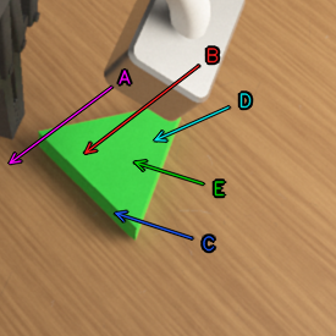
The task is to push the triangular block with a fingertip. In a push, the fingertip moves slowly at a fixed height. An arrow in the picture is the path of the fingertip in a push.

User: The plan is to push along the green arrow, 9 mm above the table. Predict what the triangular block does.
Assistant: It slides along with almost no turn.
